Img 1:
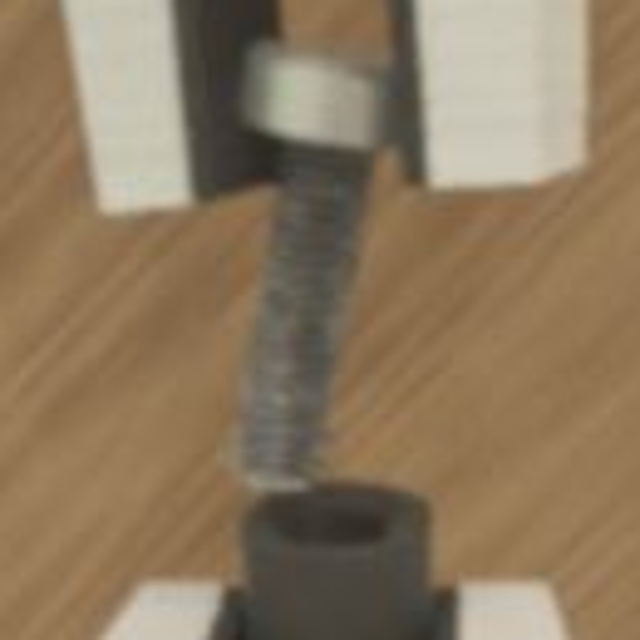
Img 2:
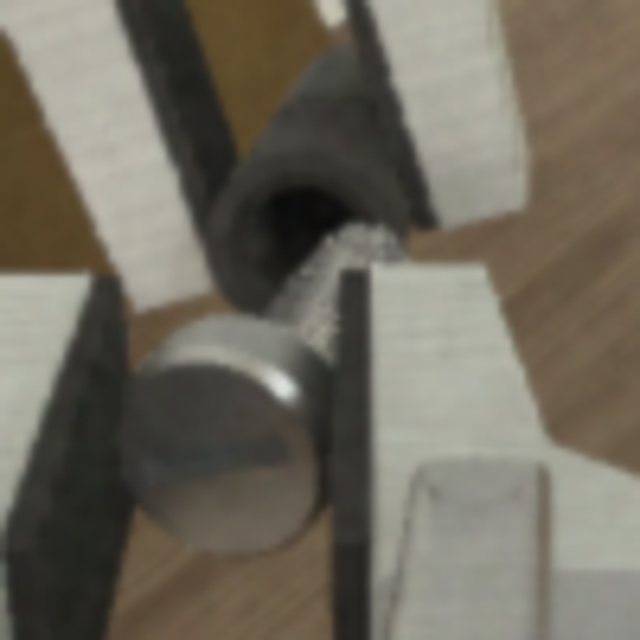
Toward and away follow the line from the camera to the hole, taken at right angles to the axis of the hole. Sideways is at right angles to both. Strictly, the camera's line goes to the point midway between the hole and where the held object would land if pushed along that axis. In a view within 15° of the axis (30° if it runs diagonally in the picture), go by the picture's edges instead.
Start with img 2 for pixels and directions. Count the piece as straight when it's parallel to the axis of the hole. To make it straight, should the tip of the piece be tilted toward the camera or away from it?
The tip should be tilted 8° away from the camera.
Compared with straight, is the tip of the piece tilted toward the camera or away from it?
The tip is tilted 8° toward the camera.
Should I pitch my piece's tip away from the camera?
Yes.
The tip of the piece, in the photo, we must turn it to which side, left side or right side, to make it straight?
left
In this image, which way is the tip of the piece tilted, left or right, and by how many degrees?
Right, 8 degrees
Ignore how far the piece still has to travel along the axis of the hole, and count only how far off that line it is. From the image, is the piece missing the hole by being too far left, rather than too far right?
No
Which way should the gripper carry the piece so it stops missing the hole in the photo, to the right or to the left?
It should carry it to the left.
